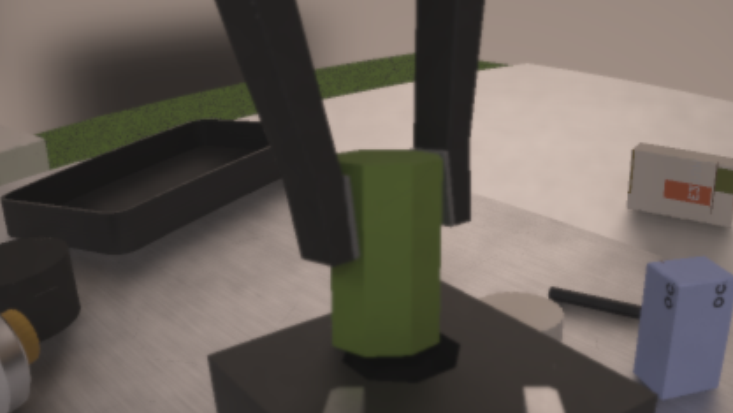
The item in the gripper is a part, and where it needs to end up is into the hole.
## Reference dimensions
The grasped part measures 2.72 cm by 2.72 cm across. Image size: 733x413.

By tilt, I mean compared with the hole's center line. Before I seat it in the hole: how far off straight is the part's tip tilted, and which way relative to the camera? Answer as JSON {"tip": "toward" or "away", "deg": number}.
{"tip": "toward", "deg": 7}
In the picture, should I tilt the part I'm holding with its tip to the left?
No
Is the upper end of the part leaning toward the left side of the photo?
No
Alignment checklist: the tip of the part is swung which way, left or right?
left
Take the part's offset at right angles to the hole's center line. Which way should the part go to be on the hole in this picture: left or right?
right
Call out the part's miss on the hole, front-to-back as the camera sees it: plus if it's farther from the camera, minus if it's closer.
+4 mm
